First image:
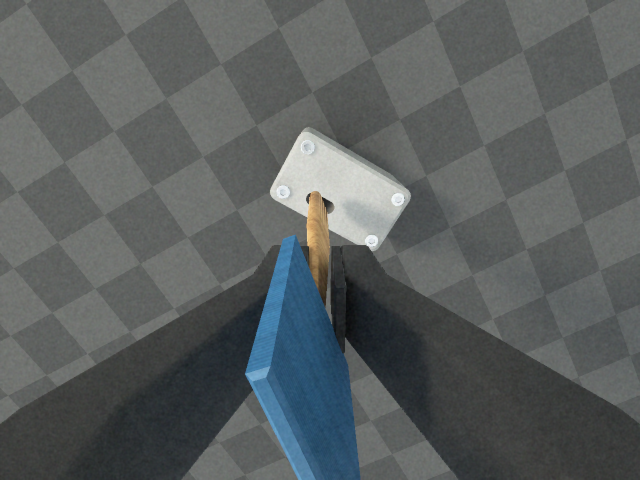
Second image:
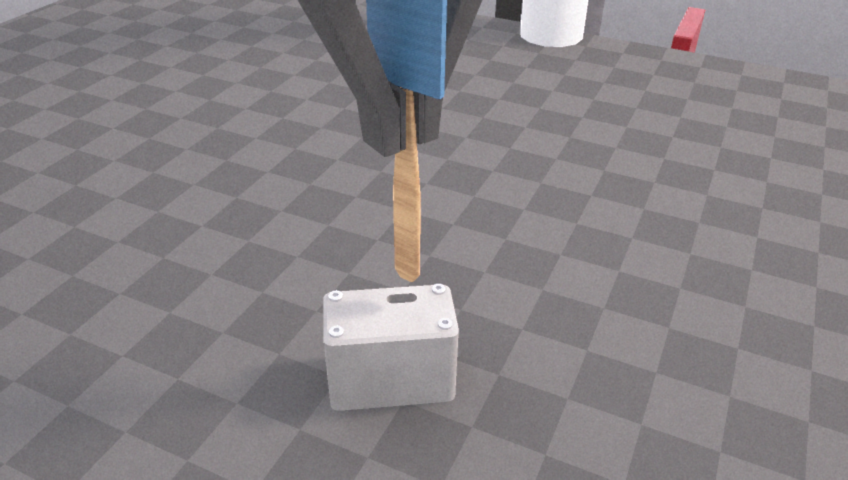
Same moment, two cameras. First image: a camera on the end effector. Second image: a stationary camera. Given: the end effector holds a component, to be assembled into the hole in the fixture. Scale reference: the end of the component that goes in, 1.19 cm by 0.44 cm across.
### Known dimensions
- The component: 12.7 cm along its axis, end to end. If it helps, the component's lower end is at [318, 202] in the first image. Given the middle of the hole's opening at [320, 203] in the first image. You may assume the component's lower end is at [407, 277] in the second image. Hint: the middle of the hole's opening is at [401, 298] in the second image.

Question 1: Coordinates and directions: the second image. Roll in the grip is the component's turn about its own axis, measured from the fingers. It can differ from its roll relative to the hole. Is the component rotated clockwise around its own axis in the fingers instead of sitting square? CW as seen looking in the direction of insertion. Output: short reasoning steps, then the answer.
Across its leading end, its midline runs from [400, 274] to [414, 281]
Square in the fingers, that would run from [402, 273] to [412, 282]
So it's rolled about 20° counterclockwise
So: No
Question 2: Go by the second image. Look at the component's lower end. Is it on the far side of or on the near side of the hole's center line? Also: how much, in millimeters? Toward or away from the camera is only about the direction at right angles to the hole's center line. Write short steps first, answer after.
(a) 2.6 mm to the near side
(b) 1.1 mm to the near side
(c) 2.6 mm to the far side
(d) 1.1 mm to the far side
The second image: leading end at [407, 277], hole at [401, 298]
The first image: leading end at [318, 202], hole at [320, 203]
Let g be the gap along the axis, d the offset away from the second image's camera, and s the offset to the right in the second image
s ≈ 2.4 mm
In the second image it looks 8.5 mm out along the axis: 0.74 g + 0.67 d = 8.5
In the first image it looks -0.2 mm out along the axis: 0.23 g + 0.8 d - 0.55 s = -0.2
Solving: g = 13.8 mm, d = -2.6 mm
So: a
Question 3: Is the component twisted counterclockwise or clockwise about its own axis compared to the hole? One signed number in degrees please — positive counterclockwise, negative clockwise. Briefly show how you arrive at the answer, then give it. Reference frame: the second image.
Across its leading end, its midline runs from [400, 274] to [414, 281]
Matched to the hole, that would run from [398, 278] to [415, 277]
So it's rolled about 40° clockwise
So: -40
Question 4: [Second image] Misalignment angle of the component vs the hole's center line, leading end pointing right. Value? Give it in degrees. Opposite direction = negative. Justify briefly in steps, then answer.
Leading end at [407, 277]
50 mm back along its center line: [406, 177]
If it were straight, that would be at [406, 177]
The difference has a component of 0.0 px right
At about 2.64 px/mm, that's 0.0 / 2.64 = 0.0 mm
Its tail end leans asin(0.0 / 50) = 0° that way
So: 0
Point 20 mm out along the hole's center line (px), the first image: [320, 215]
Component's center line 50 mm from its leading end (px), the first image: [318, 243]
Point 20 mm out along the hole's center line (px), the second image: [401, 262]
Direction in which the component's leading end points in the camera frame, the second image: [-0.01, 0.79, 0.61]
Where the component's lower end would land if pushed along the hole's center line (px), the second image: [407, 302]
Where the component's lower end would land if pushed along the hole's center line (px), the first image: [318, 195]
